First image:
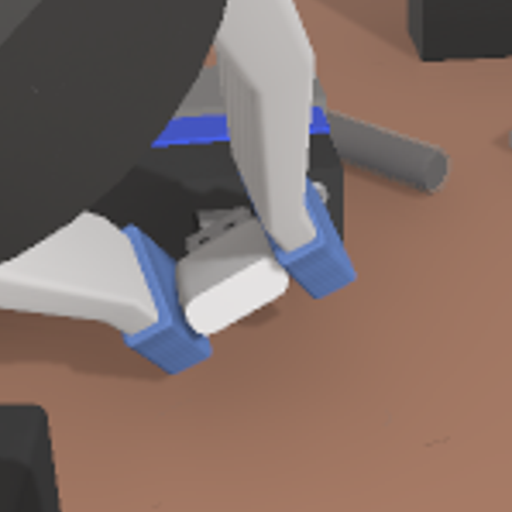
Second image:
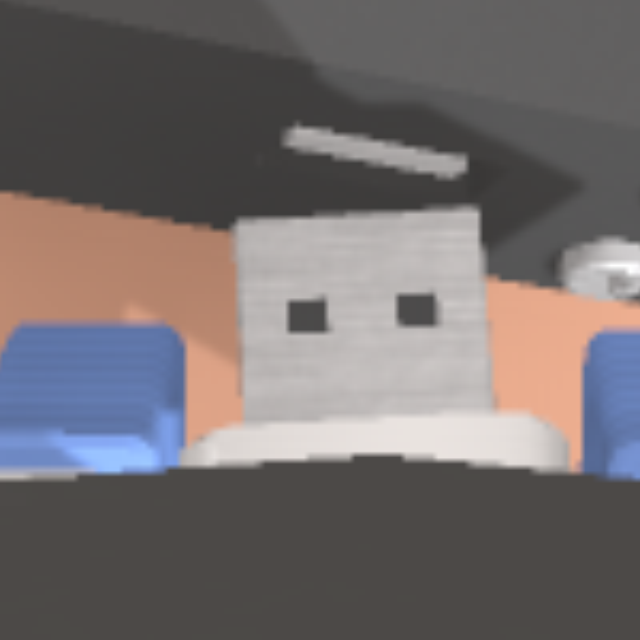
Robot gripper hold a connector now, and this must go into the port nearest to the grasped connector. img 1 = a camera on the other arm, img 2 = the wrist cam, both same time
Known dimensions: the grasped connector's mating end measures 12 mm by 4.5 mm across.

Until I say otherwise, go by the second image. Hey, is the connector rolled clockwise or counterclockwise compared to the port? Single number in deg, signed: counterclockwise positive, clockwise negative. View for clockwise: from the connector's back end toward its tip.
26

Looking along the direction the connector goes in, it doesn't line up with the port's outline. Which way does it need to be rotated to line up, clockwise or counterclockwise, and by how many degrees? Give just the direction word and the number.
clockwise 26

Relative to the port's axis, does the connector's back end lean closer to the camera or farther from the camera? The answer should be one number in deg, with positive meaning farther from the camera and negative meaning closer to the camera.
-7

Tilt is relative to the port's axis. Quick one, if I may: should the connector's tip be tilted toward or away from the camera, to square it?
Toward

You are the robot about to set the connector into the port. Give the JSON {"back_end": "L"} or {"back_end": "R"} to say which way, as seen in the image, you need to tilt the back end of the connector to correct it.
{"back_end": "L"}

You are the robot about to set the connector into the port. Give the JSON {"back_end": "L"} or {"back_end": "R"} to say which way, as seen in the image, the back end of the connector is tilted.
{"back_end": "R"}

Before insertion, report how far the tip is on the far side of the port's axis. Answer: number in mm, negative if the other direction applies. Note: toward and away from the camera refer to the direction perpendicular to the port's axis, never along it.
-0.6

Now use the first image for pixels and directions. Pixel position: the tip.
[220, 232]

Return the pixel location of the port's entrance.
[226, 220]

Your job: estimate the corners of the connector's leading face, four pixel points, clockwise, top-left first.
[185, 238], [243, 205], [255, 225], [197, 258]

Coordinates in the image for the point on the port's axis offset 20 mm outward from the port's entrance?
[239, 272]

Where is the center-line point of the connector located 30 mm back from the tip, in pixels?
[236, 294]

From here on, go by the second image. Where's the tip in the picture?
[356, 234]

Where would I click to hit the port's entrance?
[384, 164]

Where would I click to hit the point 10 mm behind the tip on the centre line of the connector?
[368, 414]

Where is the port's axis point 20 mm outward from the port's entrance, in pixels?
[390, 545]

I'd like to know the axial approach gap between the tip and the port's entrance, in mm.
4.0 mm

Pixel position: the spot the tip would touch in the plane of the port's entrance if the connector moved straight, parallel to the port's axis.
[355, 160]

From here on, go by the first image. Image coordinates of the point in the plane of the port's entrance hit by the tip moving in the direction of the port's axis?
[218, 222]
